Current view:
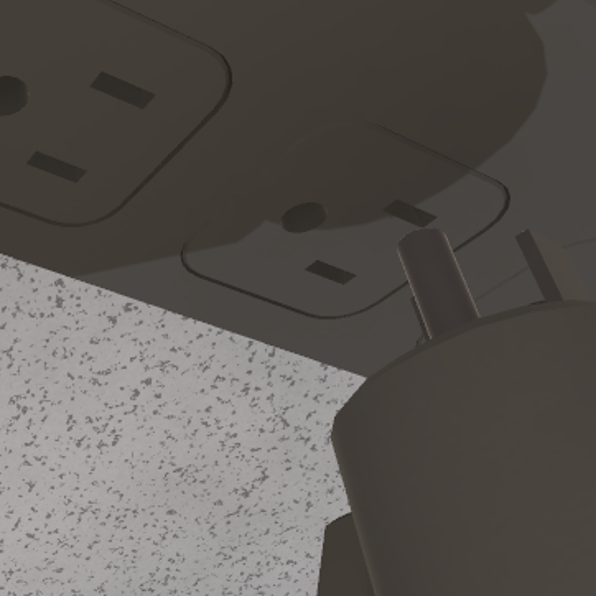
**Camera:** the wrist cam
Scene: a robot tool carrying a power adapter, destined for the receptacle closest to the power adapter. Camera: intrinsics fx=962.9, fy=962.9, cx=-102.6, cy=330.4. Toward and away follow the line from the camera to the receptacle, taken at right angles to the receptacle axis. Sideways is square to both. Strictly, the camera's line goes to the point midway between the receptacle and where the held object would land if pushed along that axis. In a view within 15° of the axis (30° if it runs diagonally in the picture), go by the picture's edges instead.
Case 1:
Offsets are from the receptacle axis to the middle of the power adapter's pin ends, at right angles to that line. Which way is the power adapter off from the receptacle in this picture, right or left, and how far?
Right, 10.3 mm

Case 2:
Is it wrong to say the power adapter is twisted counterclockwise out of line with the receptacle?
Yes

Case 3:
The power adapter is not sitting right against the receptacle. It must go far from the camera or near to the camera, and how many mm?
Far from the camera, by 4.9 mm.
